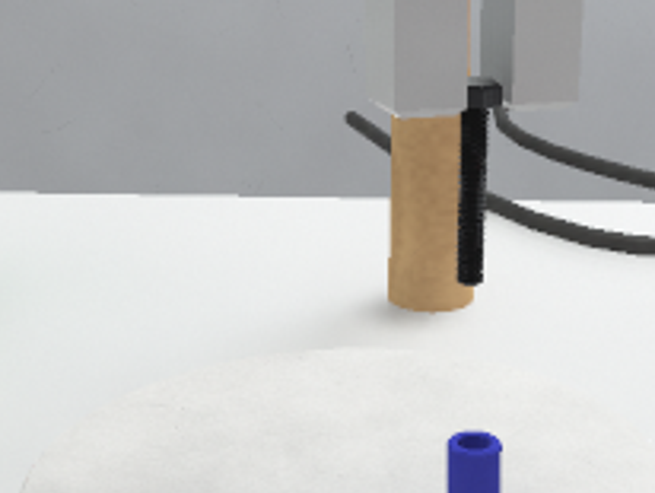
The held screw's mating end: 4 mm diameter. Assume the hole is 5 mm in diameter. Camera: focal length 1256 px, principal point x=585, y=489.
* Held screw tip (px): x=469, y=281
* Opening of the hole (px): x=474, y=441
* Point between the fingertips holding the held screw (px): x=473, y=107
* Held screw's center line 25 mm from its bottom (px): x=475, y=102
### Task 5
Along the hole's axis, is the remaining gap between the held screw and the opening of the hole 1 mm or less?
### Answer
No
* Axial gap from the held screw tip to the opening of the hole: 24.9 mm
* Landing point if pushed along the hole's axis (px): x=466, y=438
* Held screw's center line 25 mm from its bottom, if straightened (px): x=472, y=101
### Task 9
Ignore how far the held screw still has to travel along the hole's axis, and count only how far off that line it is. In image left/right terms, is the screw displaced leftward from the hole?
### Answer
Yes
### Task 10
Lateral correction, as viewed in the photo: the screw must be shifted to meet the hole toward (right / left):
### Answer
Right
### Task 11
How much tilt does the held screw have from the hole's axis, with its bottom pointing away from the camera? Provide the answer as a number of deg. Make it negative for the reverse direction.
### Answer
1
